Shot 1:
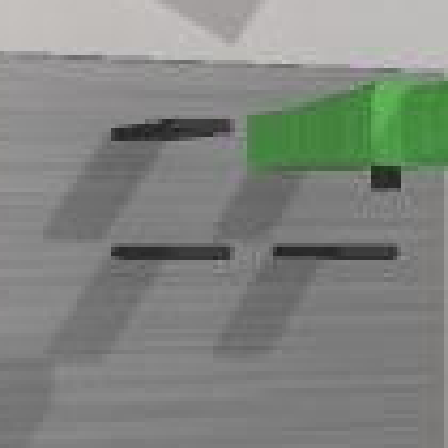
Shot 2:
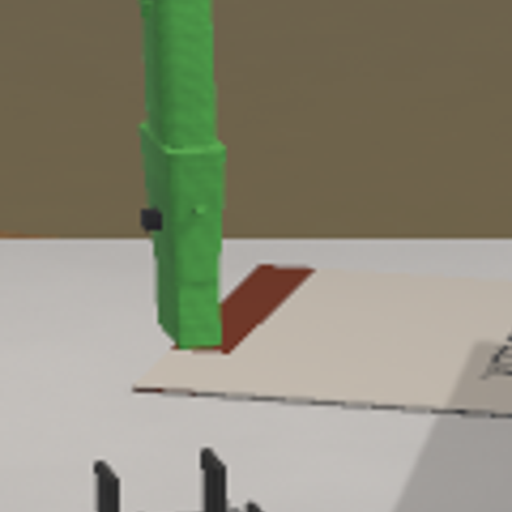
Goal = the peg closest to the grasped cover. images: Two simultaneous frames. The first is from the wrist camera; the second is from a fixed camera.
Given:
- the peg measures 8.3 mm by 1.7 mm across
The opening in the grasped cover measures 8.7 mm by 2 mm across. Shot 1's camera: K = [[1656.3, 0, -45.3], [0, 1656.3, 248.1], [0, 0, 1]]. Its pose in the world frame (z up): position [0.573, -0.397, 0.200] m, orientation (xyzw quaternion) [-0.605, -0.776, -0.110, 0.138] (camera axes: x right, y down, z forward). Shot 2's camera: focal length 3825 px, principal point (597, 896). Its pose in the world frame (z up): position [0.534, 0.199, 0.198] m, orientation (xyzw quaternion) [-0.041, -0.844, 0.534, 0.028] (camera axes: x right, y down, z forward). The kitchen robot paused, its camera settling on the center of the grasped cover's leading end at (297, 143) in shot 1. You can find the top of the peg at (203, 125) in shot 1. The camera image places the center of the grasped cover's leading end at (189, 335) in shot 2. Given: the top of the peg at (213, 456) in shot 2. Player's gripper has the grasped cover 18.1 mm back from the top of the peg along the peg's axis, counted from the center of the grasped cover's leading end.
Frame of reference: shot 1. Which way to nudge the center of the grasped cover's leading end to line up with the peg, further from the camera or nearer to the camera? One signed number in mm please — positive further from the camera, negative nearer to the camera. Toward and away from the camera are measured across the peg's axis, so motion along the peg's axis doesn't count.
-1.2
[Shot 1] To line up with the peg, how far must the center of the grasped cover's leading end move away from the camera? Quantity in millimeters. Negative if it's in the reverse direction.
-1.2
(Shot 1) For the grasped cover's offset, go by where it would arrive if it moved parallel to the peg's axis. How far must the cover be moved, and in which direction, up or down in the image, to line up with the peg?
3.2 mm up
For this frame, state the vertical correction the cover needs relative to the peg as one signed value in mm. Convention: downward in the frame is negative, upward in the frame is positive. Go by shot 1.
+3.2 mm
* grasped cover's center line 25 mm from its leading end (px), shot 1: (440, 127)
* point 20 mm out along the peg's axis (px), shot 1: (294, 113)
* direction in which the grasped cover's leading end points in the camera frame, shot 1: [-0.35, 0.00, 0.94]
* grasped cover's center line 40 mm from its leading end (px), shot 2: (177, 40)
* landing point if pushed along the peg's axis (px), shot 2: (194, 462)
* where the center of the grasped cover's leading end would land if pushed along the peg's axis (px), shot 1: (214, 151)
